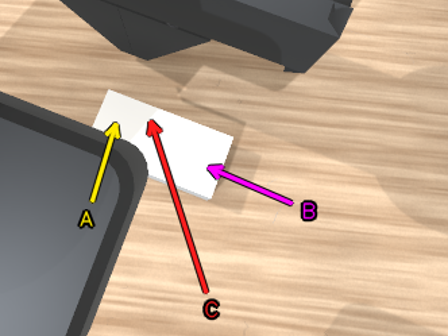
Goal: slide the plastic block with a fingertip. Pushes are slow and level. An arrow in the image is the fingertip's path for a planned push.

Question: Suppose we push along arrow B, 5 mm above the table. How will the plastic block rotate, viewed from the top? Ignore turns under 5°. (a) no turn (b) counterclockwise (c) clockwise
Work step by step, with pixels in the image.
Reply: The push goes from (291, 203) to (209, 167).
In the image, it goes mostly left.
The center of mass is at (158, 145).
The push's line passes through the center of mass.
Pushing left, through the center of mass, slides it with almost no turn.
Answer: a
